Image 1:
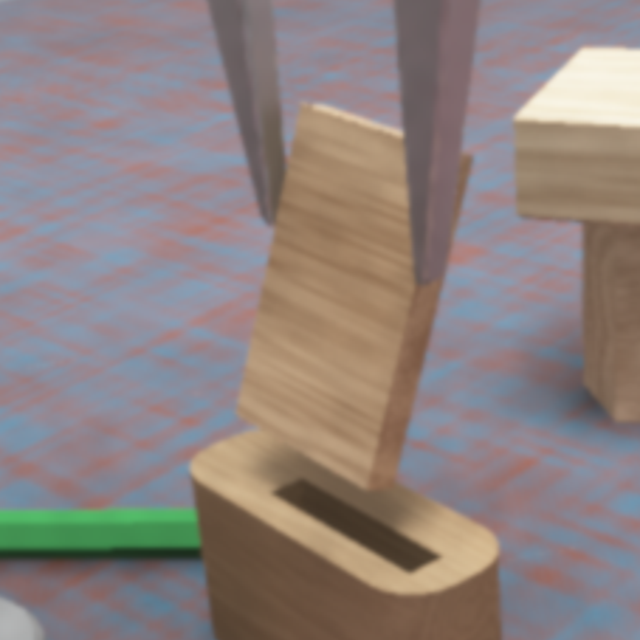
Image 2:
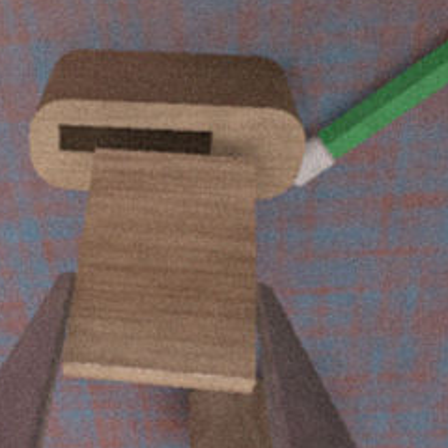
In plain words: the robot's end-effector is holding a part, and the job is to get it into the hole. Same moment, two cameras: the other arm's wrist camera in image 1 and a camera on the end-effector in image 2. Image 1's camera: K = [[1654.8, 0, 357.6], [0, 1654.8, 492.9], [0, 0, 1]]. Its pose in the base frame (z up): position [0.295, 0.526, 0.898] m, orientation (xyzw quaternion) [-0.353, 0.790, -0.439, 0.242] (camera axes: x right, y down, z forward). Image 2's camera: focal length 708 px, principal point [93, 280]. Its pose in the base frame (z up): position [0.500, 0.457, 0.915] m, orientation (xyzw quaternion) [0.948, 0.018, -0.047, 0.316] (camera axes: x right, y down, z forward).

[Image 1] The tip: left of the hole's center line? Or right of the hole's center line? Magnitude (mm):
left, 6.1 mm

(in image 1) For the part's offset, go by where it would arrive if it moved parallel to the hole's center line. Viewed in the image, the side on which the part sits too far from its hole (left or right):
Left

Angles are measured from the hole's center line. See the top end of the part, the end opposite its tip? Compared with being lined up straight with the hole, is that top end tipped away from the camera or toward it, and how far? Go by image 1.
Away from the camera, 11 degrees.

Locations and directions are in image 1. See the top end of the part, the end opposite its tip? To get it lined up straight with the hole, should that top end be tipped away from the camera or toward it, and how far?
Toward the camera, 11 degrees.

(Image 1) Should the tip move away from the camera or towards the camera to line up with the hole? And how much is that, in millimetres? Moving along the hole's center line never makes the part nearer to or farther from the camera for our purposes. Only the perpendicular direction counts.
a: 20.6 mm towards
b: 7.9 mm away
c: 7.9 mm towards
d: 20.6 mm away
c
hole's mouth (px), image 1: [352, 523]
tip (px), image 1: [311, 451]
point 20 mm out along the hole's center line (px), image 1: [344, 422]
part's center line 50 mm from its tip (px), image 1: [374, 170]
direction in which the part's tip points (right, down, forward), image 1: [-0.22, 0.93, 0.30]
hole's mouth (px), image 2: [134, 141]
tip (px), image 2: [173, 161]
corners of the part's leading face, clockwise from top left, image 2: [95, 148], [254, 158], [251, 175], [96, 165]
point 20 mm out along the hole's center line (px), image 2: [130, 179]
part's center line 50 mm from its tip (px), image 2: [159, 346]
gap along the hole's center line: 10.8 mm
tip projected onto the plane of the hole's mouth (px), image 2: [174, 142]
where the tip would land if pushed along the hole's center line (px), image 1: [316, 504]
